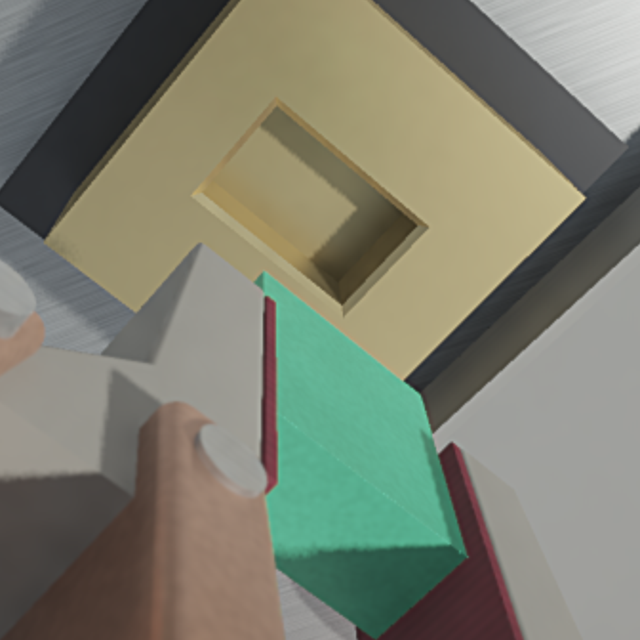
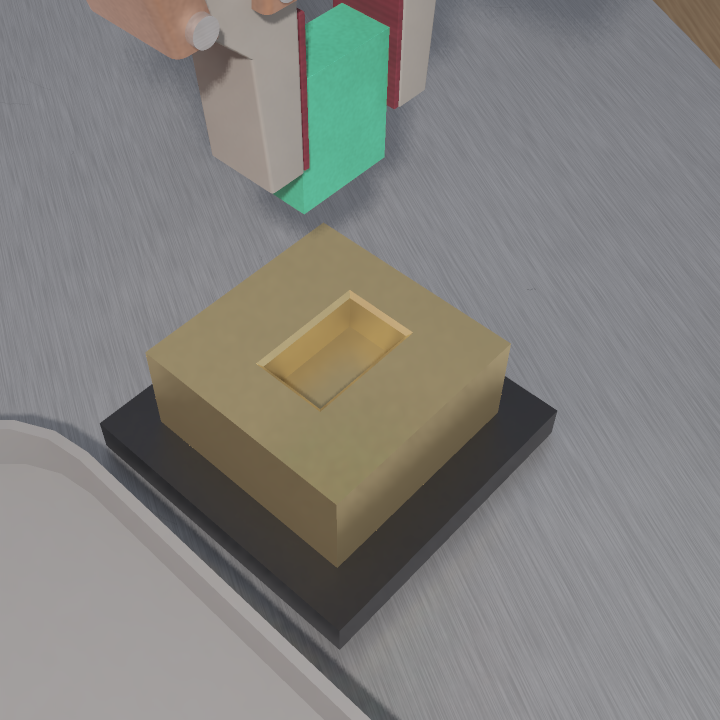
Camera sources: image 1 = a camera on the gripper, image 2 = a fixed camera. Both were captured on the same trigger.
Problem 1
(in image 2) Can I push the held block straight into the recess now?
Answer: Yes. It's lined up and straight, so push it straight in.

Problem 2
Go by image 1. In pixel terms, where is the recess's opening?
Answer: (310, 211)

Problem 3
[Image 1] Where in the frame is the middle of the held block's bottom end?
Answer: (309, 370)

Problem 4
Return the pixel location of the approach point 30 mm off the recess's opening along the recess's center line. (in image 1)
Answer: (320, 289)

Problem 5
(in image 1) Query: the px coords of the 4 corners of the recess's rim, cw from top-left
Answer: (276, 107), (419, 227), (342, 308), (201, 195)

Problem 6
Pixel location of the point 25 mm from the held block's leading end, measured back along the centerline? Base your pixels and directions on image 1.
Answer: (320, 510)

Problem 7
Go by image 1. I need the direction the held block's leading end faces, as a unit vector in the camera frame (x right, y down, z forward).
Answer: [0.02, -0.36, 0.93]

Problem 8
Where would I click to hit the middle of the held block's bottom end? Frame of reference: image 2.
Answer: (323, 171)

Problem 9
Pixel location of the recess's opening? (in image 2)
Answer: (335, 347)

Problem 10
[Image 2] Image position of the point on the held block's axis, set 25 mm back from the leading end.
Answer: (321, 52)

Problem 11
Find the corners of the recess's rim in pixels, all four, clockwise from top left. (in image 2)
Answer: (263, 363), (349, 294), (406, 332), (320, 406)

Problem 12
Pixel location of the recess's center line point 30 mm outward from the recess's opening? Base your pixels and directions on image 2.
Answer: (334, 247)

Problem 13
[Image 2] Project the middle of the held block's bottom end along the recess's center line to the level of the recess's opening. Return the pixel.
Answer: (327, 341)

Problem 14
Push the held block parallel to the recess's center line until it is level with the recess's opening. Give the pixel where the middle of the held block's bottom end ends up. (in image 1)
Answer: (297, 224)
